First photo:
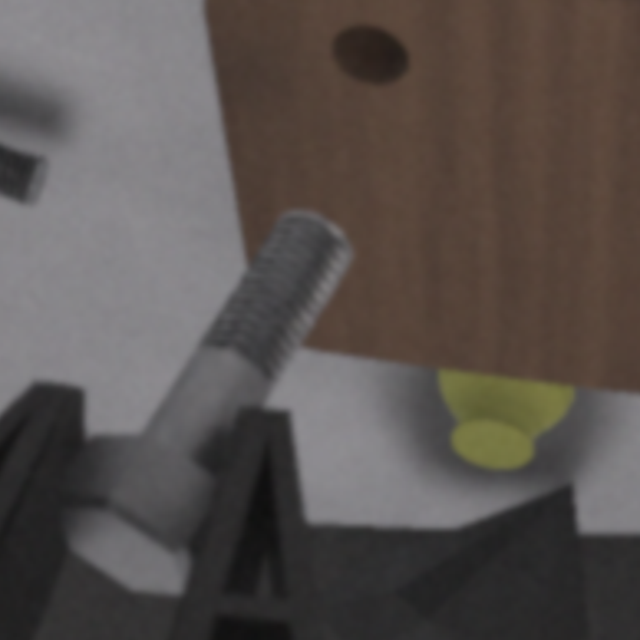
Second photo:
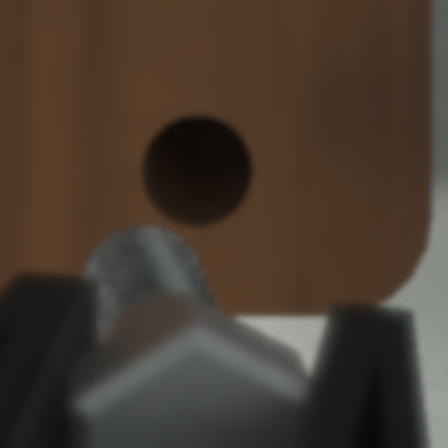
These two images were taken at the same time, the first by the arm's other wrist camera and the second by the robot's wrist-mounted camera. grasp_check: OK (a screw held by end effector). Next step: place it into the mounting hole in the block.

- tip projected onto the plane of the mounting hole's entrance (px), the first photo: (380, 46)
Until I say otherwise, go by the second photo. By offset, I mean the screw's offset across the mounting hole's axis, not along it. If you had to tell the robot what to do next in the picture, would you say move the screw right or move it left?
I'd say move it right.
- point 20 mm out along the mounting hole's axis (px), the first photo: (322, 193)
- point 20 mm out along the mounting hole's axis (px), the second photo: (170, 235)
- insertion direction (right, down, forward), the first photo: [0.23, -0.59, 0.77]
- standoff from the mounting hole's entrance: 27 mm
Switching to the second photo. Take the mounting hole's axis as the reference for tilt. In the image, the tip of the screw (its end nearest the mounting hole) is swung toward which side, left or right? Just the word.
left
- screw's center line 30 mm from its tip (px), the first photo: (161, 486)
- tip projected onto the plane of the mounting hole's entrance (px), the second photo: (180, 190)
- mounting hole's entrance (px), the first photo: (370, 55)
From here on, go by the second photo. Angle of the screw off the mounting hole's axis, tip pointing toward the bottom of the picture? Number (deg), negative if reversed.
-0.1
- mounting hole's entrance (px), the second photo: (197, 170)
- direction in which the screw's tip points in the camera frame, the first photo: [0.41, -0.57, 0.71]
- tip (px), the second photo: (139, 284)
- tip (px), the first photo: (315, 239)
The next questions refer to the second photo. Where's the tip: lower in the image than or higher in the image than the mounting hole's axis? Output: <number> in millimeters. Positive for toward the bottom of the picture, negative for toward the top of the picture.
1
